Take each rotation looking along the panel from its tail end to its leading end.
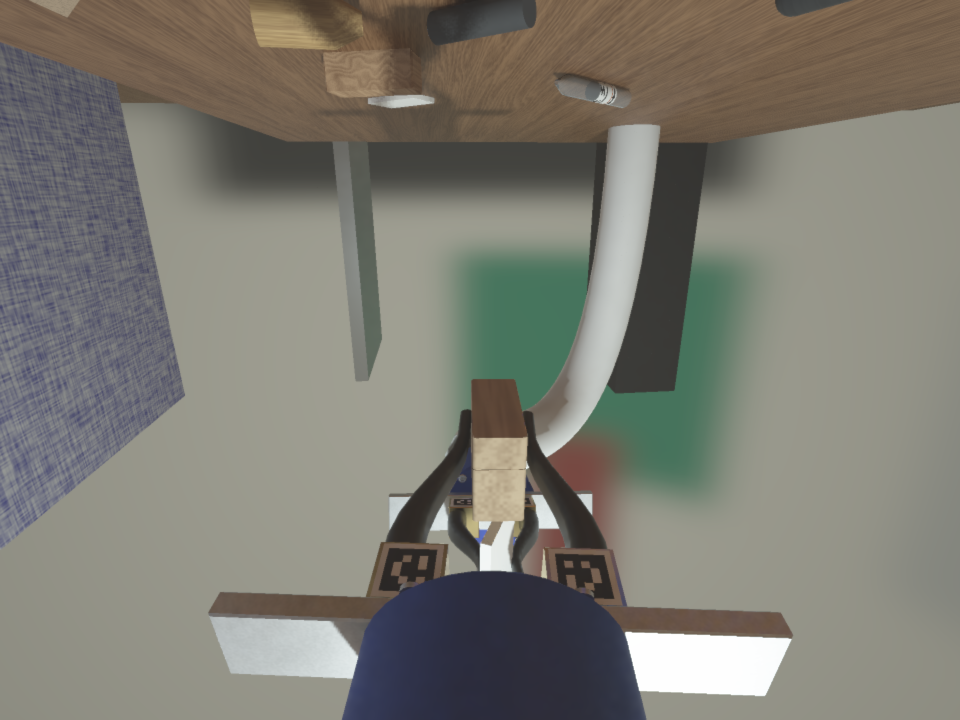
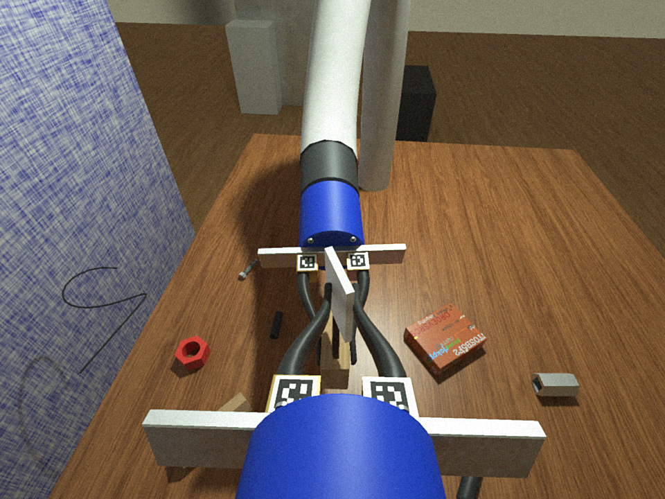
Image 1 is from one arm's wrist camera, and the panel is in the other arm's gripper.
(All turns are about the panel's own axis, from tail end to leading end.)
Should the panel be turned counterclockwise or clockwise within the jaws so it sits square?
clockwise
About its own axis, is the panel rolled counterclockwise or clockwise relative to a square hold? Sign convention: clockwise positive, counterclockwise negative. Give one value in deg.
-22
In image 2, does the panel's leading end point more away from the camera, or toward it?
away
